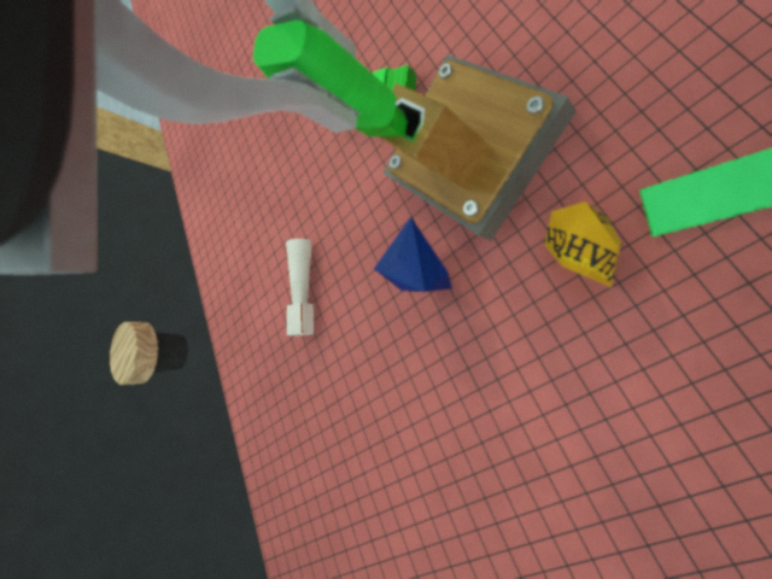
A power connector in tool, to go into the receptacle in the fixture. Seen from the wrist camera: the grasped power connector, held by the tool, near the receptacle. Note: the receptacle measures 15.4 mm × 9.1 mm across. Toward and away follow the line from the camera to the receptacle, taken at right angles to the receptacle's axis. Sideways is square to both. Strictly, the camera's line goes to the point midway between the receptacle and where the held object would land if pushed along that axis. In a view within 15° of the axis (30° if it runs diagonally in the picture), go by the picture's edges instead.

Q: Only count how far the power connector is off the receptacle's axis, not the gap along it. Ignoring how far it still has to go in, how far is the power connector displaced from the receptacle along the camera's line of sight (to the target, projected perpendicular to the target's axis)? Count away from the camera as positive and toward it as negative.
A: +4.0 mm
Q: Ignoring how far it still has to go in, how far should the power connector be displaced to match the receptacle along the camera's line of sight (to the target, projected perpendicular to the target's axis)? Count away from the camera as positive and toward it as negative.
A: -4.0 mm
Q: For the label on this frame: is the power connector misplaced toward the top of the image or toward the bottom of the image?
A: Bottom
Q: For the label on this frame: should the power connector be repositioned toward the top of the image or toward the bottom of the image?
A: Top
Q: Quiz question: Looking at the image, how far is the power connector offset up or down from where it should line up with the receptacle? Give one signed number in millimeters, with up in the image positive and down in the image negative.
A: -4.7 mm
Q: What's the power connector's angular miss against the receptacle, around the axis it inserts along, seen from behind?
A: 24 degrees counterclockwise
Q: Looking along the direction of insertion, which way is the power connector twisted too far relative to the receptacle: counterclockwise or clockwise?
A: counterclockwise
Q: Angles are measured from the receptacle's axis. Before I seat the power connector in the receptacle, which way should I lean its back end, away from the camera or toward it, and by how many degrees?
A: Away from the camera, by 7 degrees.
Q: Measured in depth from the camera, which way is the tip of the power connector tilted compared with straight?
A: Away from the camera
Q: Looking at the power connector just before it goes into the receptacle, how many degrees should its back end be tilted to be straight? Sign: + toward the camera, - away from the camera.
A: -7°
